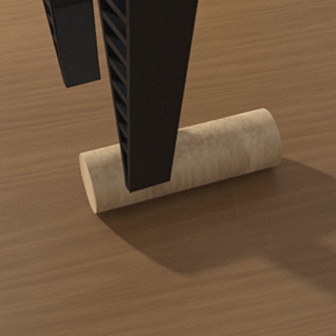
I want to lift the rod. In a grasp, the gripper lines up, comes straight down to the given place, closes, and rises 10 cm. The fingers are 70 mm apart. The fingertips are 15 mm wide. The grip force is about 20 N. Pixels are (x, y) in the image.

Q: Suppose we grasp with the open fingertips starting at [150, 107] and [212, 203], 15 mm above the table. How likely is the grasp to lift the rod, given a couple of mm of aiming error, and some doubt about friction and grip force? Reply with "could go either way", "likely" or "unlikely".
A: likely
